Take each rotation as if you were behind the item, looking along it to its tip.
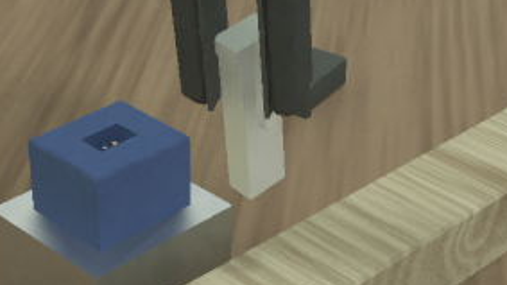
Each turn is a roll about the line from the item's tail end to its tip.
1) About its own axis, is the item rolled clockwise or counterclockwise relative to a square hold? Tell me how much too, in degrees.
Clockwise, 29°
